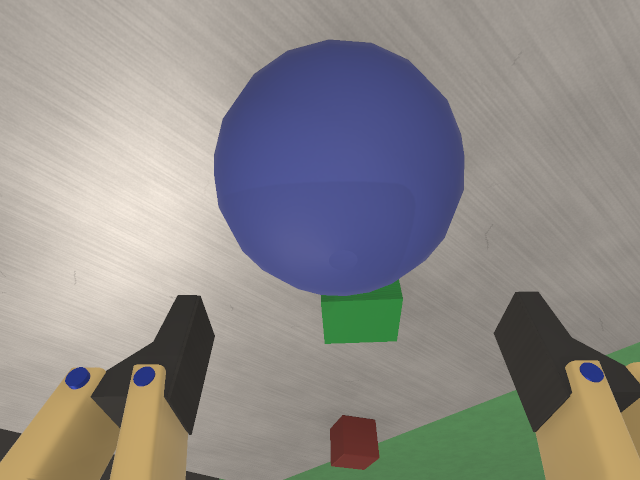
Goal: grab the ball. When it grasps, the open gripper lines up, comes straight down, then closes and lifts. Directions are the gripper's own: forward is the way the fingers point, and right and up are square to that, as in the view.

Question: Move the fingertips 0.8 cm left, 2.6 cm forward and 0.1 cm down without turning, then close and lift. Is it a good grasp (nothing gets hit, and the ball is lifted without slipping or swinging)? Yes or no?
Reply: No

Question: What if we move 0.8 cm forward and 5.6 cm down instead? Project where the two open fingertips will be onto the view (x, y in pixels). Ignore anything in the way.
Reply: (241, 382) and (453, 380)

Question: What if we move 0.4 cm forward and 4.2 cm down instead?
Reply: (234, 374) and (464, 372)

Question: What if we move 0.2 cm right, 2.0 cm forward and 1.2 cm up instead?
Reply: (221, 239) and (499, 236)
